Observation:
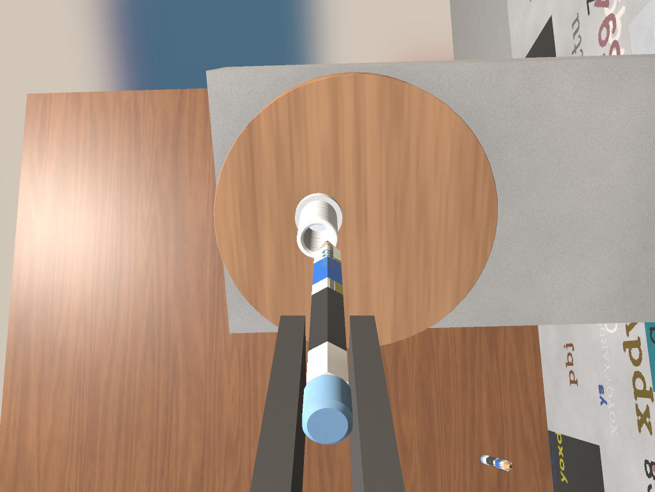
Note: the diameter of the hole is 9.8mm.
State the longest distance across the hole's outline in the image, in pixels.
29 px
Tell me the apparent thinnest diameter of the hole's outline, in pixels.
27 px
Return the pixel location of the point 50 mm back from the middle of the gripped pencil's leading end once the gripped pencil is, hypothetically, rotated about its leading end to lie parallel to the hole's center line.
[327, 305]
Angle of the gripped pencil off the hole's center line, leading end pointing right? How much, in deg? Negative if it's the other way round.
0
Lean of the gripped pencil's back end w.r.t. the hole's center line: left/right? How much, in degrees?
0 degrees
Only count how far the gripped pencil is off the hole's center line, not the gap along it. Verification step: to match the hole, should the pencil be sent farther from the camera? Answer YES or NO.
YES
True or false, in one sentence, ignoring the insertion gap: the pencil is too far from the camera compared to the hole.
False, it is not too far from the camera.
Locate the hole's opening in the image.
[317, 239]
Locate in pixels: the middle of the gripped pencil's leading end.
[327, 241]
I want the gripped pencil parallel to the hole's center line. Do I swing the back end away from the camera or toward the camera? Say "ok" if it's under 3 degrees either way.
ok
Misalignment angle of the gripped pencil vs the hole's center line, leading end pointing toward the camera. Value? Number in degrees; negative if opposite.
0
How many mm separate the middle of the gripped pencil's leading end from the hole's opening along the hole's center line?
7 mm
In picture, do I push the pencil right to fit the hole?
No
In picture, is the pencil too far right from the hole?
Yes
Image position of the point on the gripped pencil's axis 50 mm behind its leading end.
[327, 305]
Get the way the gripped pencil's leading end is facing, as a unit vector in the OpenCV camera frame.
[0.00, -0.32, 0.95]
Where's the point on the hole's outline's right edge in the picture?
[332, 239]
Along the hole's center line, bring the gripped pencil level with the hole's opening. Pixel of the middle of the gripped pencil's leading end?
[327, 235]
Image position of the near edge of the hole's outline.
[317, 225]
